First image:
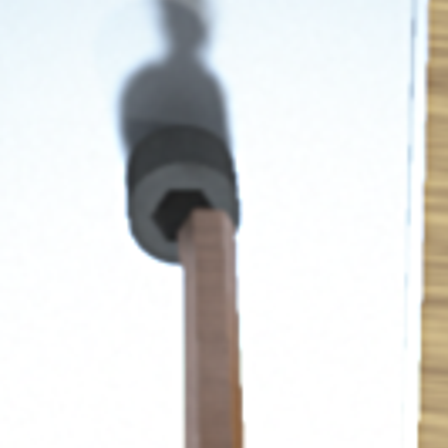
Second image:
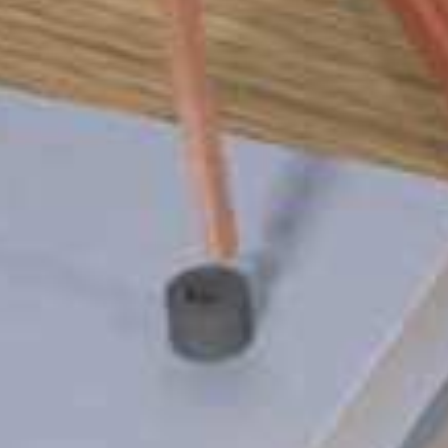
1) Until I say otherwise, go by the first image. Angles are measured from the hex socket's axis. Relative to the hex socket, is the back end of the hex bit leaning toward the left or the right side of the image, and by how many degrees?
Toward the left side, 2 degrees
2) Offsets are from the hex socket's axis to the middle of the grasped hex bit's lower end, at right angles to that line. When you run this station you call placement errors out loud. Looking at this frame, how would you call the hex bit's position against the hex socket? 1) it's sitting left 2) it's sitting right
2
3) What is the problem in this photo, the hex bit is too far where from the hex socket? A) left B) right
B
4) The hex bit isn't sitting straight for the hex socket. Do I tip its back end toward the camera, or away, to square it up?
Toward
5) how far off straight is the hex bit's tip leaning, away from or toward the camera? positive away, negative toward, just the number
-2°
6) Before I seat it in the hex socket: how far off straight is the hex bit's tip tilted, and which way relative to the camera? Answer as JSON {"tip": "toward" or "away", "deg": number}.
{"tip": "toward", "deg": 2}
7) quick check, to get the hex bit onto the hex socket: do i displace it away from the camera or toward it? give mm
away from the camera, 1.0 mm
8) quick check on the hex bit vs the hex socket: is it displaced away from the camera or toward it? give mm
toward the camera, 1.0 mm
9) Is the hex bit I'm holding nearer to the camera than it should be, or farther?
It's nearer than it should be.
